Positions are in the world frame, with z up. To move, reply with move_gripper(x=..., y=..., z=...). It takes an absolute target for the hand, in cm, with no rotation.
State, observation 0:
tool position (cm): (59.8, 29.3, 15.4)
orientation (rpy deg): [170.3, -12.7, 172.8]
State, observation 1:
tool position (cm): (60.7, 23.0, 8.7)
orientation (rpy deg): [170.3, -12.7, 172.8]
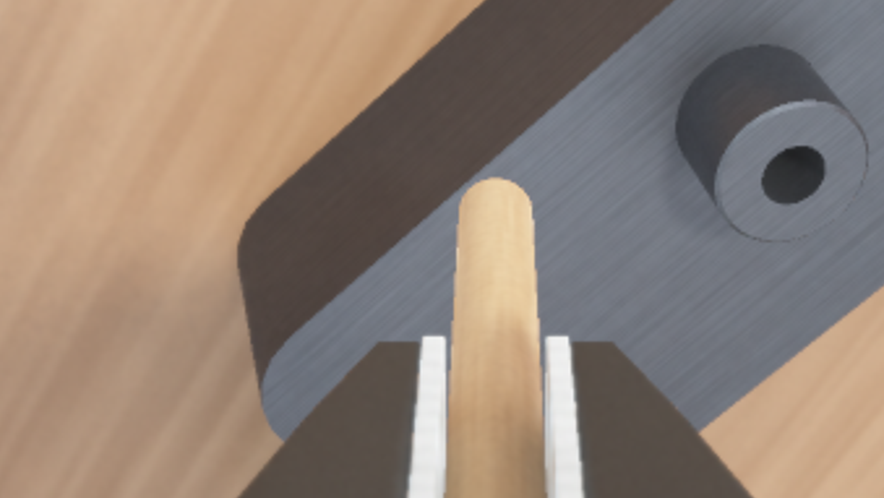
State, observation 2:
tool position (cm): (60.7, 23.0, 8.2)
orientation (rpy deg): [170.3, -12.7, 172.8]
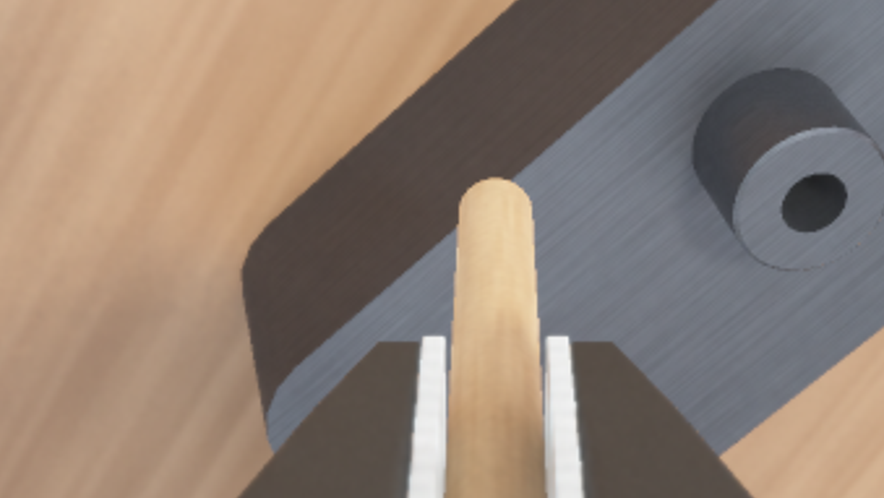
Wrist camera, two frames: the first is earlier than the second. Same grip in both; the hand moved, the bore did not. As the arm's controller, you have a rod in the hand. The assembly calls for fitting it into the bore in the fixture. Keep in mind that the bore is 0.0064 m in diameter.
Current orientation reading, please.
[170.3, -12.7, 172.8]
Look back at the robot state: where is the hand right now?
(60.7, 23.0, 8.2)
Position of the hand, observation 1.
(60.7, 23.0, 8.7)
